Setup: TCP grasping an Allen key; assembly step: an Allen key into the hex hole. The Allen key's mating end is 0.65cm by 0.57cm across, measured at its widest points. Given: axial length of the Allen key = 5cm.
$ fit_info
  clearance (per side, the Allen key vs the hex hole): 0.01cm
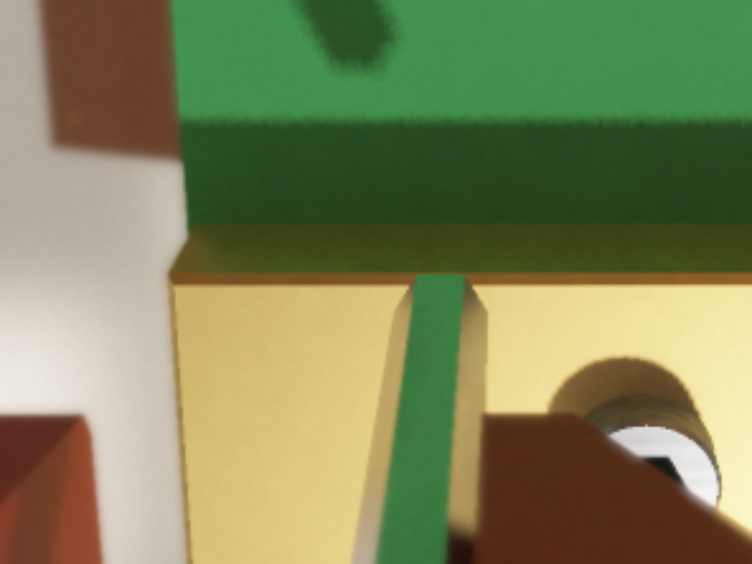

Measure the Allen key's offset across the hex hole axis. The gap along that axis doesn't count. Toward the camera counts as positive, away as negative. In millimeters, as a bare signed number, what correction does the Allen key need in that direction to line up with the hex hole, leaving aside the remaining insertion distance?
-16.4
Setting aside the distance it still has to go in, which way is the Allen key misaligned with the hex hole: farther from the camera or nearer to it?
Nearer
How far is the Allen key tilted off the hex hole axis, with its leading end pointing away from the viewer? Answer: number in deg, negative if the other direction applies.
0
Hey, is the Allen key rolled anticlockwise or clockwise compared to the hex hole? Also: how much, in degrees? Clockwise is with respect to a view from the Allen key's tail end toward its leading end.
0°
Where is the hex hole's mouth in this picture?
(644, 492)
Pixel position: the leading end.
(441, 310)
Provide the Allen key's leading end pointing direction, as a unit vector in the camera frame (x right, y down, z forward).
[0.00, -0.29, 0.96]
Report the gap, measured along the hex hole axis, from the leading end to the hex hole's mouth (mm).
2.5
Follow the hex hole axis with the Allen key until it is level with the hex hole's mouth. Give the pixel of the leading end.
(442, 295)
